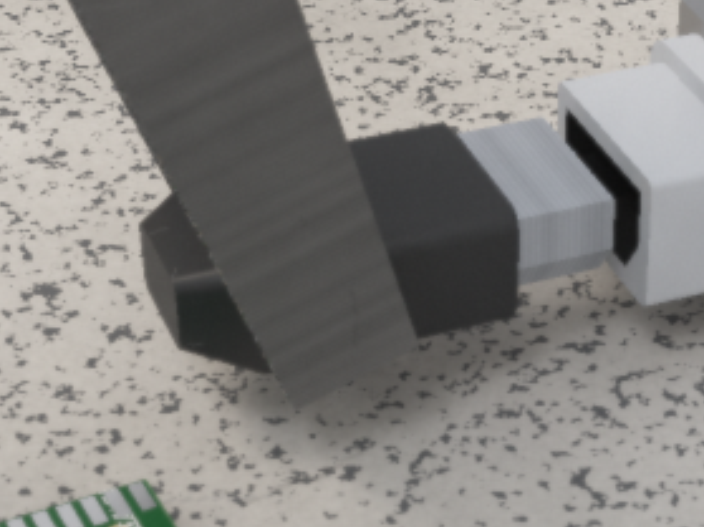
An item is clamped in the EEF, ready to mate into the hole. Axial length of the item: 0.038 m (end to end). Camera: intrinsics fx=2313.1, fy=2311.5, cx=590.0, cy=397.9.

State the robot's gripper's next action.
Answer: It's lined up and straight, so slide it straight in.
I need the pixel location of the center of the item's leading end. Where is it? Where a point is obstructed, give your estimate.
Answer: [578, 197]
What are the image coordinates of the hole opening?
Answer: [601, 192]
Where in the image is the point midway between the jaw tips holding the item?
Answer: [304, 291]
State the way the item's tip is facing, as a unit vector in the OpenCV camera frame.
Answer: [0.91, -0.22, 0.34]
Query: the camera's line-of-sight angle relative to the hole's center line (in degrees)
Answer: 69°
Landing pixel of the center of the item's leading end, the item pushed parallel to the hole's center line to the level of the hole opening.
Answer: [601, 192]
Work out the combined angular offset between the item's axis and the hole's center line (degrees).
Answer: 0°
